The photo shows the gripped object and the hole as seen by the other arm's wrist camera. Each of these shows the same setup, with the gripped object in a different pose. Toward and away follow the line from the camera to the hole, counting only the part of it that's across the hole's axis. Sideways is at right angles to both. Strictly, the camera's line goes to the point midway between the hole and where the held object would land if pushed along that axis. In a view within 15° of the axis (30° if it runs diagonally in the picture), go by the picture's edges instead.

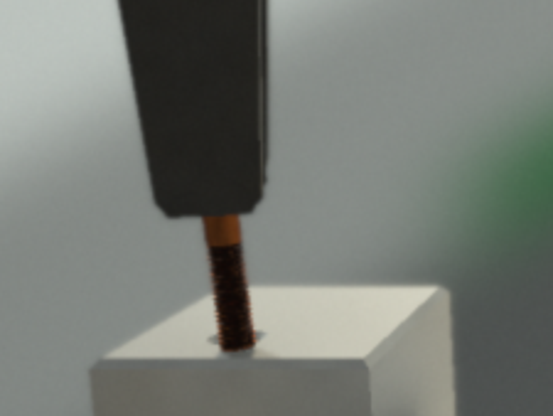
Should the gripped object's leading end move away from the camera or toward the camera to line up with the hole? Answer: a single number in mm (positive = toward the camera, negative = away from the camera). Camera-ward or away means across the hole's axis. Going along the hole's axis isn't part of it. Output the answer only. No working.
-4.2
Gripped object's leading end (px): x=238, y=347

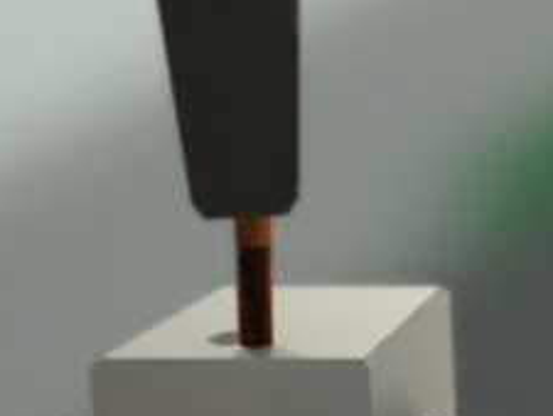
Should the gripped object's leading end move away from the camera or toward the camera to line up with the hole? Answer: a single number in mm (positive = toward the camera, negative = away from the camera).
-3.7
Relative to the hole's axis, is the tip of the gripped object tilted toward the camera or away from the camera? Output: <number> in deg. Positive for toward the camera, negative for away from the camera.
-7
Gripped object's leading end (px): x=256, y=343

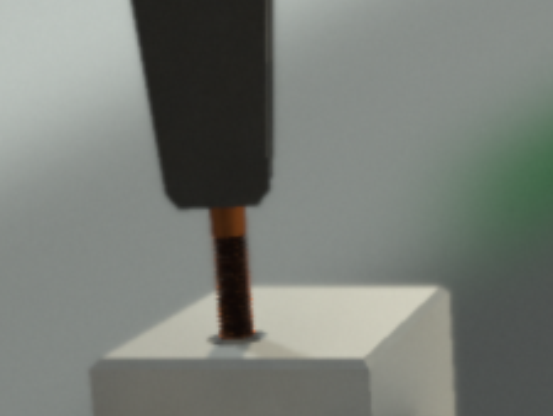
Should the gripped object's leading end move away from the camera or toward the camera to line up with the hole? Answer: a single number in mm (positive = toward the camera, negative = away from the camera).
0.0
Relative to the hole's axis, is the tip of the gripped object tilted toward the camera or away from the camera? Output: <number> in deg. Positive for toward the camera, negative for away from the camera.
0
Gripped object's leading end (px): x=237, y=335

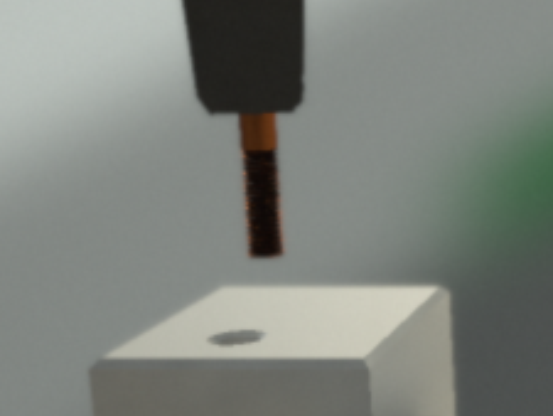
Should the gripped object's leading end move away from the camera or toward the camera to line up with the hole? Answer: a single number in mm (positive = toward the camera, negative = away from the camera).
-4.3
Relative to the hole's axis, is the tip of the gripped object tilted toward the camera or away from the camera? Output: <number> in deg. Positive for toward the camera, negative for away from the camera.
0
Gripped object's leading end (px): x=265, y=255

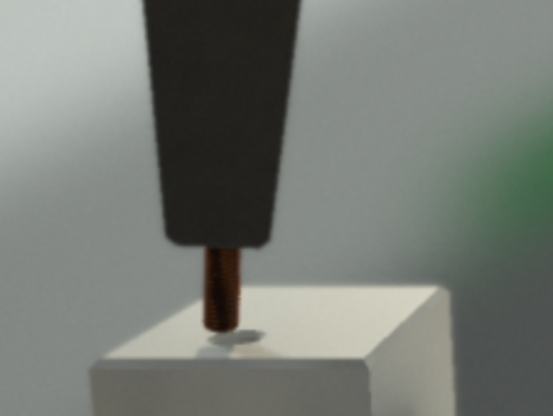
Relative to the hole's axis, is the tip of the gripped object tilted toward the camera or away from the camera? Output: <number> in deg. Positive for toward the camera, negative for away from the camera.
-19
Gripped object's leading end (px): x=220, y=324

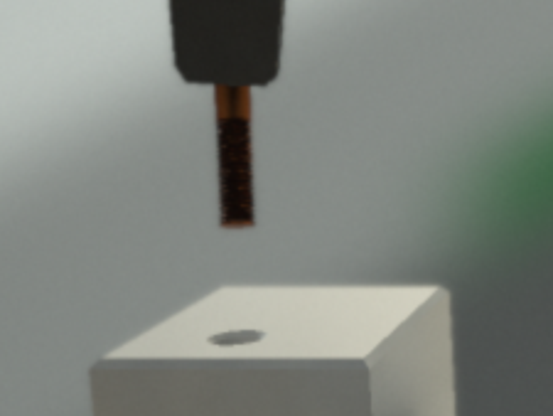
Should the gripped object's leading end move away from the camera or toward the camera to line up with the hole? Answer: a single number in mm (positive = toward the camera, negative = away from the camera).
-3.0
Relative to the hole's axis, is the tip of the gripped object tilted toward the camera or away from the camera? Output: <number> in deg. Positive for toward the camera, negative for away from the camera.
19
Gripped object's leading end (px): x=237, y=226

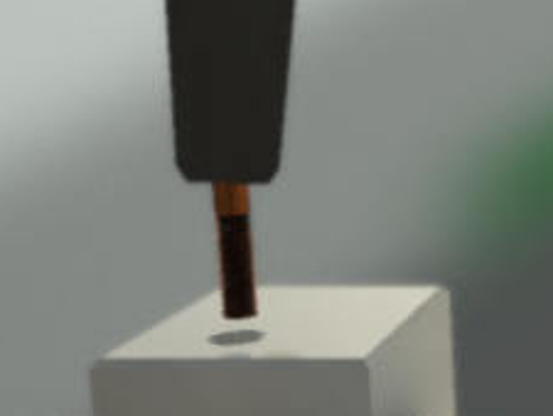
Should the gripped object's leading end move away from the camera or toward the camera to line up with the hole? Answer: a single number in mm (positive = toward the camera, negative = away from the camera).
-1.8
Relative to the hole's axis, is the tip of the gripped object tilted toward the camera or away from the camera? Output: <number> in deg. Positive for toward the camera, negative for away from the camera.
0
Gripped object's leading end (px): x=240, y=315

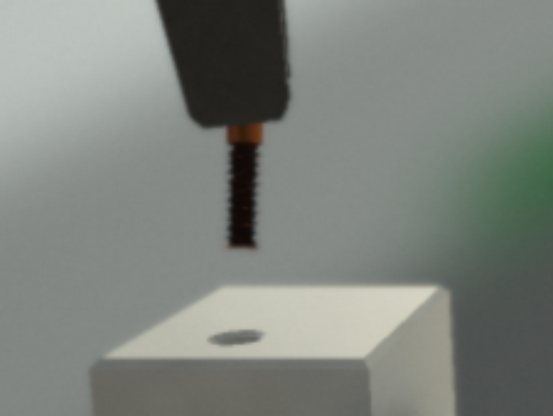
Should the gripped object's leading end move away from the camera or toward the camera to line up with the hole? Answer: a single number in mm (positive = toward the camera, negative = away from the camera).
-1.5
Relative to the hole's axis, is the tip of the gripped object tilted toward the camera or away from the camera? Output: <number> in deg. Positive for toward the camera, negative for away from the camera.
10
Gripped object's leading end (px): x=241, y=248
